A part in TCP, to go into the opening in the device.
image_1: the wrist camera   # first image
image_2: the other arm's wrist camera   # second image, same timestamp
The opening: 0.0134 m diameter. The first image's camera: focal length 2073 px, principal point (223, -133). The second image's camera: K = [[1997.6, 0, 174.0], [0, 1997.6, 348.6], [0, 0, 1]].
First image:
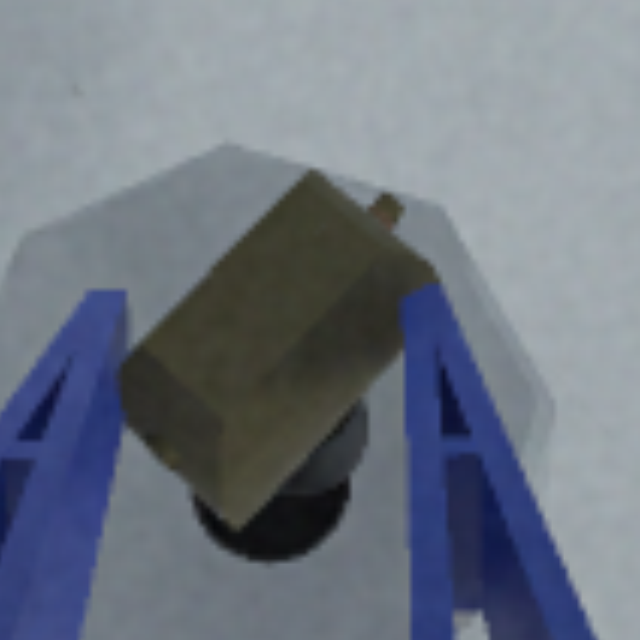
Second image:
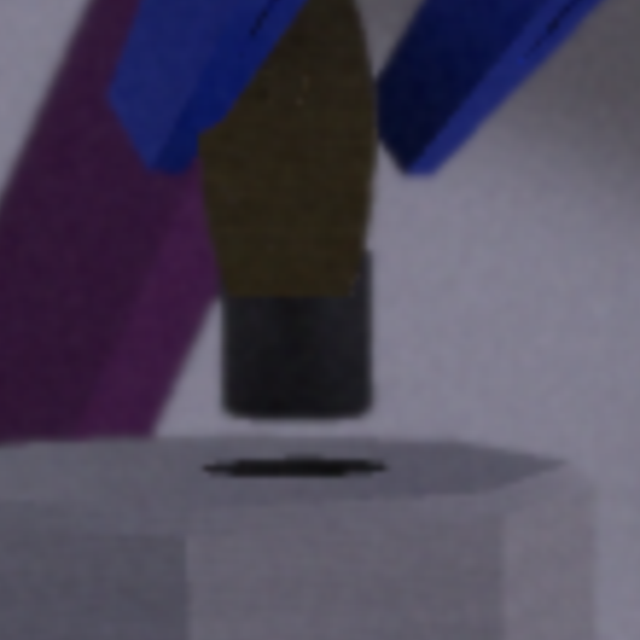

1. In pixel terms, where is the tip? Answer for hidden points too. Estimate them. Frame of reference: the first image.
(301, 429)
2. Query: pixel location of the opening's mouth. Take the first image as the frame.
(270, 481)
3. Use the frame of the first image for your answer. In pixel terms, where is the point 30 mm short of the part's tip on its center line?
(268, 315)
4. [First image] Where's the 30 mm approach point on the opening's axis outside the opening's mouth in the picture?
(242, 360)
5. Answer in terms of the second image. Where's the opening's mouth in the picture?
(295, 467)
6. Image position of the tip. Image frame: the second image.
(297, 412)
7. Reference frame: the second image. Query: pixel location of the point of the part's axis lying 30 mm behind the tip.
(294, 41)
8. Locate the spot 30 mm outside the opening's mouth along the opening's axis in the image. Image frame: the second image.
(289, 87)
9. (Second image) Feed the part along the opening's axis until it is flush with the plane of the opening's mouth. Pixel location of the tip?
(297, 461)
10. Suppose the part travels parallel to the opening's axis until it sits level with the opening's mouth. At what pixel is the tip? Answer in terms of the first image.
(304, 444)
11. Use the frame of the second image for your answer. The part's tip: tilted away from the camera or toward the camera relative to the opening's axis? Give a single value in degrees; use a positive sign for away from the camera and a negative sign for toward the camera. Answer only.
3
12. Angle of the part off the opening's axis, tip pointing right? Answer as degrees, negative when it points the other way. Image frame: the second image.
0
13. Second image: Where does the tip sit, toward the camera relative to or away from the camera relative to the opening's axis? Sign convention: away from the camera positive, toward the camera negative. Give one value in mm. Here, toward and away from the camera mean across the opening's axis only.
5
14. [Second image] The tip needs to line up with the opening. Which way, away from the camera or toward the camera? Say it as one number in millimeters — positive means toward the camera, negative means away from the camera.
5
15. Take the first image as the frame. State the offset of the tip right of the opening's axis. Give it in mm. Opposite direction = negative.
4
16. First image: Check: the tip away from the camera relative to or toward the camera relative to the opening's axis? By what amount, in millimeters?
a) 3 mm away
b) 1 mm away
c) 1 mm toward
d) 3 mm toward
a
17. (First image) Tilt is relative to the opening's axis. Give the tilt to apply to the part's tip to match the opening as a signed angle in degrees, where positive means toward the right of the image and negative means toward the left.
-2°
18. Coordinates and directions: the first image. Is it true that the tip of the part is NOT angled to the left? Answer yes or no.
yes
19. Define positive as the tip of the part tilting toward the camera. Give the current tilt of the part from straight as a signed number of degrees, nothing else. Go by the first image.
-2
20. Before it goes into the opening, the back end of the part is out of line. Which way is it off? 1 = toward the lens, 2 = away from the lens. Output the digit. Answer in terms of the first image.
1
